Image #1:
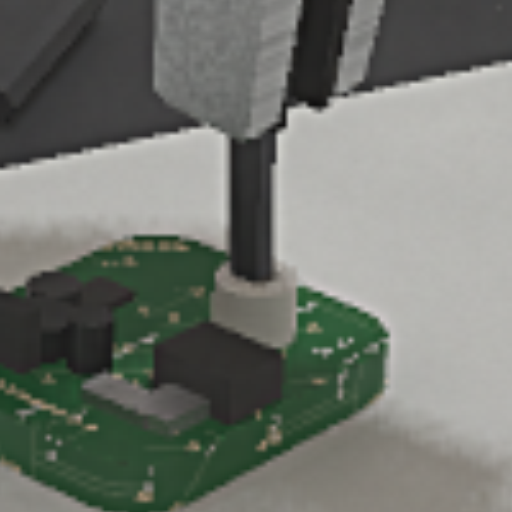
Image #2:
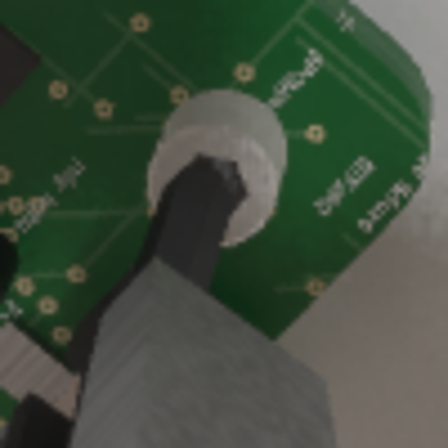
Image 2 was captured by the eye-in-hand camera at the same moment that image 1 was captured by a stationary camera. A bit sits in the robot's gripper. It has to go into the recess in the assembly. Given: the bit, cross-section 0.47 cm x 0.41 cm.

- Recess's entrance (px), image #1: (256, 273)
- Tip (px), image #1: (250, 270)
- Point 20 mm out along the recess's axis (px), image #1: (266, 92)
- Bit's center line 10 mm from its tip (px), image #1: (251, 187)
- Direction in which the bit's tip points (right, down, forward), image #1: [0.02, 0.83, 0.55]
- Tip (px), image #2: (199, 192)
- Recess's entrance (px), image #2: (211, 188)
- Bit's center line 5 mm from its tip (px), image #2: (185, 234)
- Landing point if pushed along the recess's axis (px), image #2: (200, 190)
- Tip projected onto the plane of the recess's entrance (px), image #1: (250, 274)
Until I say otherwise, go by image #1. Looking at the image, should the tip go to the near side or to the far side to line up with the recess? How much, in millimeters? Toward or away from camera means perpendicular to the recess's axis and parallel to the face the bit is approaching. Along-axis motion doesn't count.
0 mm
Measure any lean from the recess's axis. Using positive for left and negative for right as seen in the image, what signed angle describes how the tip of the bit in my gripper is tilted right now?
-2°
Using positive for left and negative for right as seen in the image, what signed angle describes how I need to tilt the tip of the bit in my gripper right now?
2°
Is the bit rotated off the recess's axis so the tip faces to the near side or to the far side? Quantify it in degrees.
8 degrees to the far side
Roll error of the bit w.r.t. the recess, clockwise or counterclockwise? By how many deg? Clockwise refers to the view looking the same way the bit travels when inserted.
1 degree counterclockwise
